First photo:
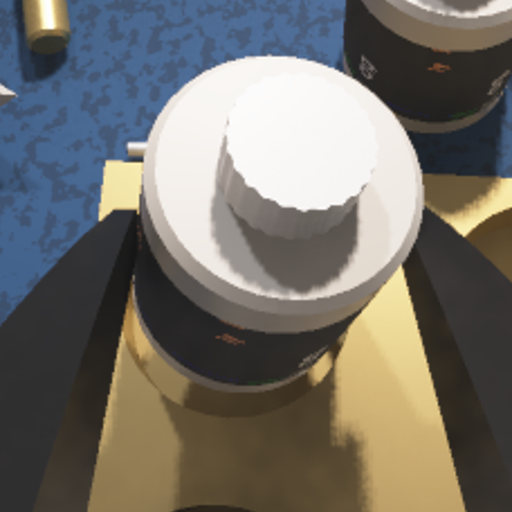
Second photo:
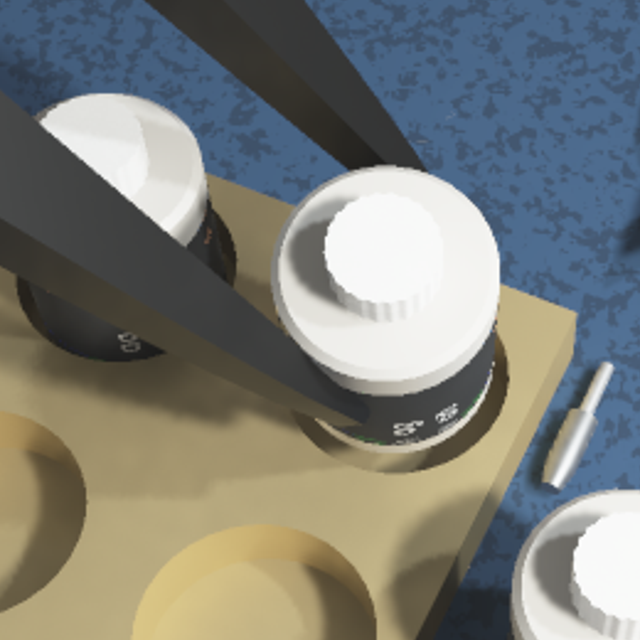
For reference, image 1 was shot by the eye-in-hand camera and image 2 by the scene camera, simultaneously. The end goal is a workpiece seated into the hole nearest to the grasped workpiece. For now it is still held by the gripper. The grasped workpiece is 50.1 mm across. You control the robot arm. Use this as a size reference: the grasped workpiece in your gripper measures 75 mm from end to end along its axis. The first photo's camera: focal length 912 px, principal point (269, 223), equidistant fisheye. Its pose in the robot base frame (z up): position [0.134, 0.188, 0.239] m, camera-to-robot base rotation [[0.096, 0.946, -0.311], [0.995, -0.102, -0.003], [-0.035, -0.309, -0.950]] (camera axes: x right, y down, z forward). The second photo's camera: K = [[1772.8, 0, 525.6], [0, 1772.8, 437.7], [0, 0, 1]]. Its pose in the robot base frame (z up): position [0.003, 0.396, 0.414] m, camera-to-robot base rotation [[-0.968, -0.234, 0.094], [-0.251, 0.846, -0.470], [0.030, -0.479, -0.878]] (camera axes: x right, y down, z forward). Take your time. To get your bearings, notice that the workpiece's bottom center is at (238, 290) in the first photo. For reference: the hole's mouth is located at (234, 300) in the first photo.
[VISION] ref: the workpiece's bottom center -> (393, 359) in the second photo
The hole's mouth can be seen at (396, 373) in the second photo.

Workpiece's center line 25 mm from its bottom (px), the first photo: (254, 252)
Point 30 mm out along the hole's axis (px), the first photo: (224, 268)
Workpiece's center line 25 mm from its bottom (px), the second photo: (390, 326)
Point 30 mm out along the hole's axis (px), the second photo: (392, 310)
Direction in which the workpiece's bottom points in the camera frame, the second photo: [-0.04, 0.27, 0.96]
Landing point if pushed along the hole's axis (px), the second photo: (394, 379)
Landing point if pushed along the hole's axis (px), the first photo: (241, 299)

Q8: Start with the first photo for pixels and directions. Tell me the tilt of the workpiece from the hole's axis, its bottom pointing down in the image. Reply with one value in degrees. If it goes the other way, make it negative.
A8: 5

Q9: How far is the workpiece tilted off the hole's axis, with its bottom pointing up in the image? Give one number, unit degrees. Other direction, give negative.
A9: -5

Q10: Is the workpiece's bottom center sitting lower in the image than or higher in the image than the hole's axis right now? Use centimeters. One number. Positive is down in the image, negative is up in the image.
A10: -0.01

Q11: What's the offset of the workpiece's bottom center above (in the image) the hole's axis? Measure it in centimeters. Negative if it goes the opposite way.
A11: 0.01

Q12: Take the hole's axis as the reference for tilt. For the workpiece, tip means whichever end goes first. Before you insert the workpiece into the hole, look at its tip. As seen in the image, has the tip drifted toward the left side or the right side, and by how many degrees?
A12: The left side, 12 degrees

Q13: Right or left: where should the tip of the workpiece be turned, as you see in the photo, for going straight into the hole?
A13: right

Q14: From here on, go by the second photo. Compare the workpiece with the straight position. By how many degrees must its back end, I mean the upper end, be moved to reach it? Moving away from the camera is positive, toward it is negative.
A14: +13°

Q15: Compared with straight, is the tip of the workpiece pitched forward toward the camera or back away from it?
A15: The tip is pitched back away from the camera.
